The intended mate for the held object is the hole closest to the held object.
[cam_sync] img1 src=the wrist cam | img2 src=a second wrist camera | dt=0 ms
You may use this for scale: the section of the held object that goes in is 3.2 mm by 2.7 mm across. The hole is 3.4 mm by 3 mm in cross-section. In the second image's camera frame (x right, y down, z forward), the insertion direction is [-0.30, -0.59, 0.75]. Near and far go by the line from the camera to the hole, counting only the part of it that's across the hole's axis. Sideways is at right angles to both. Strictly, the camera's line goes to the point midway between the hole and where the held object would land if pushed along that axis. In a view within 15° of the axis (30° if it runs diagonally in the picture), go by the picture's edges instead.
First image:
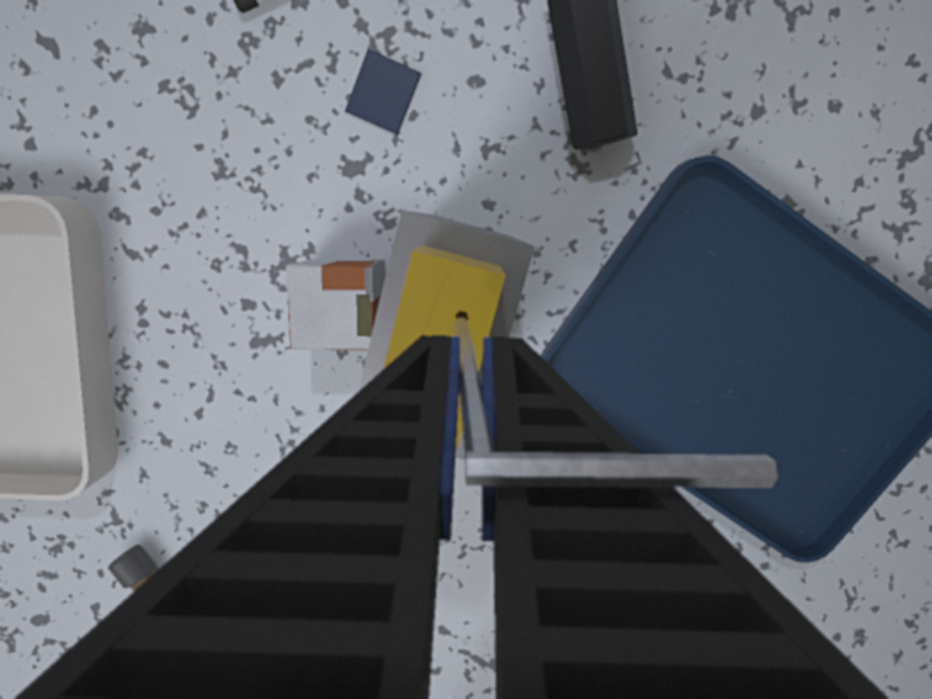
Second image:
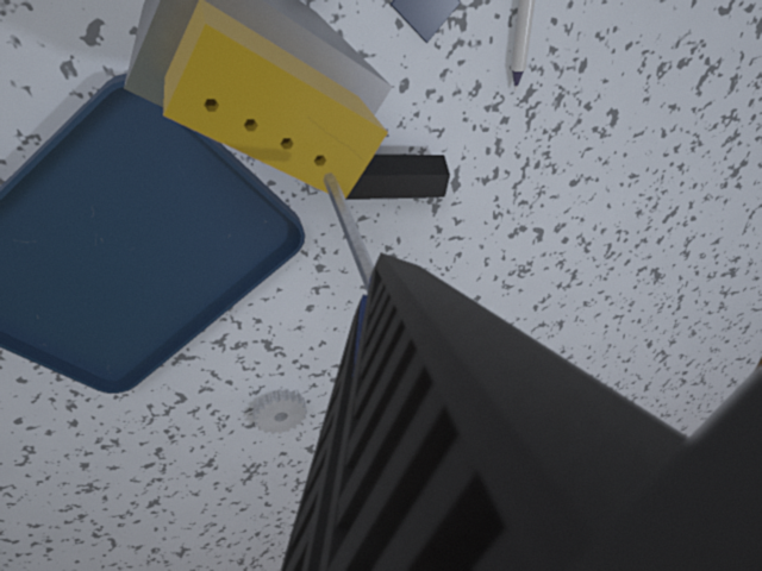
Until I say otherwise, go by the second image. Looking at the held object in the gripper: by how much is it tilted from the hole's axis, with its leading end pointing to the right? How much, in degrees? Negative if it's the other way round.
2
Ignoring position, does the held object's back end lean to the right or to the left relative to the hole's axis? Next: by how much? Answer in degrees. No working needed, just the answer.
2 degrees left
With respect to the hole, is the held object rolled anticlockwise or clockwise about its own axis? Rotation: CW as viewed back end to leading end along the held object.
anticlockwise
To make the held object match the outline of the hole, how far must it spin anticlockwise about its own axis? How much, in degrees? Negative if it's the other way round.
-14
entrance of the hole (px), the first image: (461, 317)
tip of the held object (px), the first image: (460, 324)
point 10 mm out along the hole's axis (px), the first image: (461, 323)
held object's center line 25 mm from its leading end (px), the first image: (464, 347)
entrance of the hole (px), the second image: (320, 160)
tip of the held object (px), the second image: (329, 177)
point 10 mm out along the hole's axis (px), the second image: (328, 177)
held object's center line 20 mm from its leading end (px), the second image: (347, 221)
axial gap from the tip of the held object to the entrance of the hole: 10 mm
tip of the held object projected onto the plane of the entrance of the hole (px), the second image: (320, 160)
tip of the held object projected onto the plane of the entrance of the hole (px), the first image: (461, 317)
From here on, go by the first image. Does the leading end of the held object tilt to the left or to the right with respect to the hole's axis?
left
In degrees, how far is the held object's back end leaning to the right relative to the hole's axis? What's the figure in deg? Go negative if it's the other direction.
3
